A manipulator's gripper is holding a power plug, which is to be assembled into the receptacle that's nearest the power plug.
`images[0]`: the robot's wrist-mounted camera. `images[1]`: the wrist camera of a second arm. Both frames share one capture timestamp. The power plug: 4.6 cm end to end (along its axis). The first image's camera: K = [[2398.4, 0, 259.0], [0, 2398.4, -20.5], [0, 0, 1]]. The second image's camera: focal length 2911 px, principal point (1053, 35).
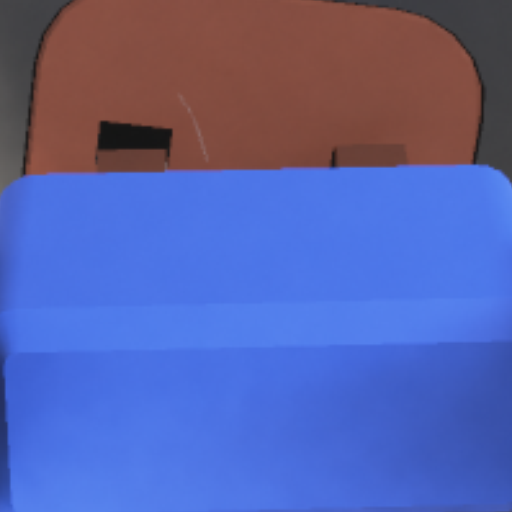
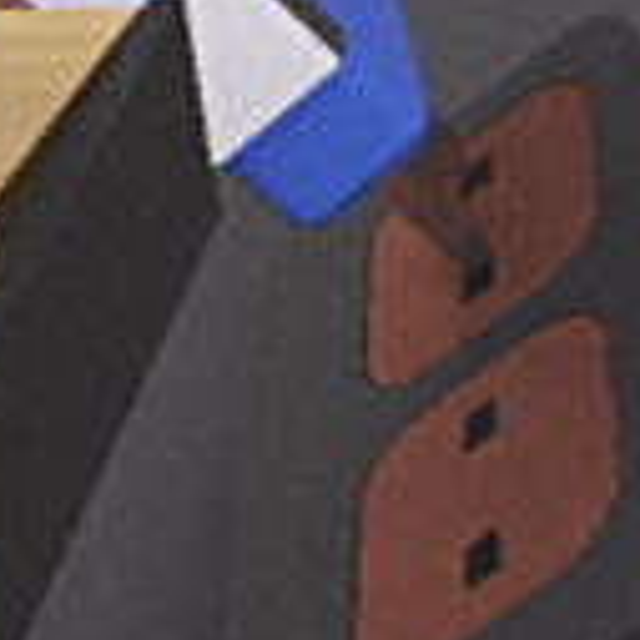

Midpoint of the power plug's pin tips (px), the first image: (251, 164)
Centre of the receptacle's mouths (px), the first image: (249, 160)
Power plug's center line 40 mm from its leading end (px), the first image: (264, 390)
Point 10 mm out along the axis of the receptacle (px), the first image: (250, 207)
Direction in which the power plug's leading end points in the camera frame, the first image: [-0.03, -0.37, 0.93]
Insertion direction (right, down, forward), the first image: [0.00, -0.35, 0.94]
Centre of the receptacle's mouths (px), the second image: (476, 226)
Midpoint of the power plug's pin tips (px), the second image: (466, 205)
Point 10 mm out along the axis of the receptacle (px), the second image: (419, 171)
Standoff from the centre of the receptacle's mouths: 2.9 mm
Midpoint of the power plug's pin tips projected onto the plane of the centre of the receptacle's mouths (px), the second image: (483, 221)
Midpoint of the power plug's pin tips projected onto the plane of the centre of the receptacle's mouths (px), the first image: (251, 150)
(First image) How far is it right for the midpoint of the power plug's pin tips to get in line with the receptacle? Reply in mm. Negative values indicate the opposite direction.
-0.1
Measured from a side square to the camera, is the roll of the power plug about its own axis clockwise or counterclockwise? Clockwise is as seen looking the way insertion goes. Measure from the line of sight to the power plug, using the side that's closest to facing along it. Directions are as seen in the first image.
Clockwise
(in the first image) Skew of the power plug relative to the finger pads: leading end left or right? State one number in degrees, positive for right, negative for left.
-1.4
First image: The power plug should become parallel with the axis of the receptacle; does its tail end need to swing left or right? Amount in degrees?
Left, 1.4°
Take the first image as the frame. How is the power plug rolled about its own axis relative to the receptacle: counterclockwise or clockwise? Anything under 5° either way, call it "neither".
Counterclockwise
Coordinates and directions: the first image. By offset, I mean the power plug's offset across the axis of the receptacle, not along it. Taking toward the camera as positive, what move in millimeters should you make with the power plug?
-1.0 mm
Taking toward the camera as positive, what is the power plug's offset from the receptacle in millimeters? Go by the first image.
1.0 mm
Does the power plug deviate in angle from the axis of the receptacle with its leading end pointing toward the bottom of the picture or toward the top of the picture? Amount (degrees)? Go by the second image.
Up, 1.2°
